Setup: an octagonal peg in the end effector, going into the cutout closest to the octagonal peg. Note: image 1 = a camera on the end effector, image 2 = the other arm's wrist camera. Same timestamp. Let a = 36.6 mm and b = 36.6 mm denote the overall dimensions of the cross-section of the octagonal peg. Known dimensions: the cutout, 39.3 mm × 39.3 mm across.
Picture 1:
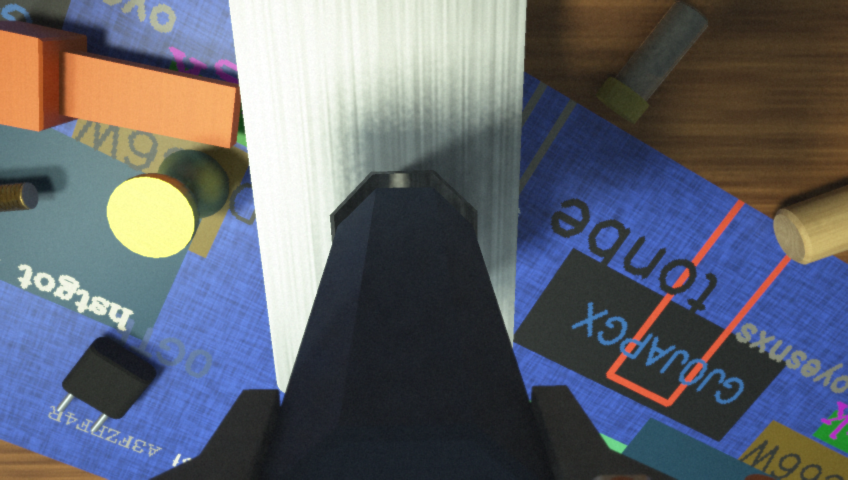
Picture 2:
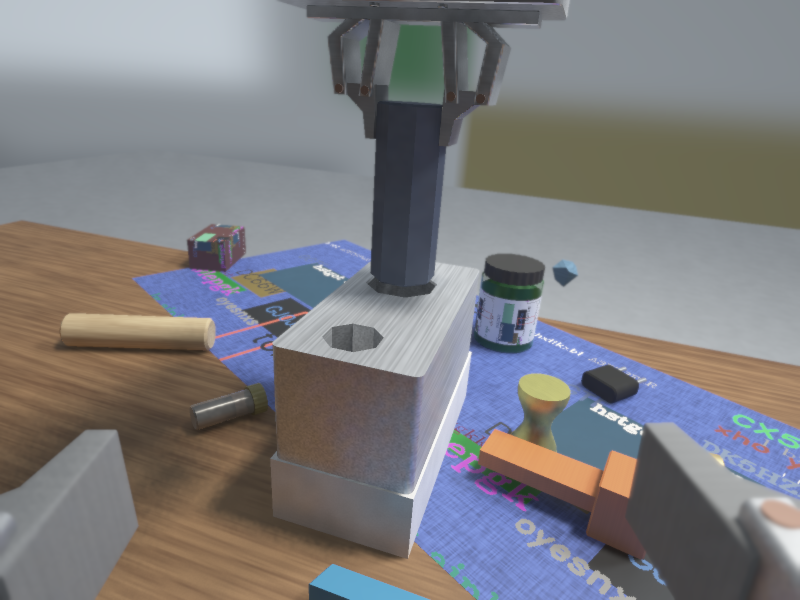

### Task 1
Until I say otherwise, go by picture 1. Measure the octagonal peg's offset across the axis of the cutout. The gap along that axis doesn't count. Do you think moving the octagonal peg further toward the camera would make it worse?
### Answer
No

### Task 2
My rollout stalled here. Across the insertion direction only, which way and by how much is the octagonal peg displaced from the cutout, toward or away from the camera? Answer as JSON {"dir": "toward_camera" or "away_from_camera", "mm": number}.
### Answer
{"dir": "away_from_camera", "mm": 0.7}

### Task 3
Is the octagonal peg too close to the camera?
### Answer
No.
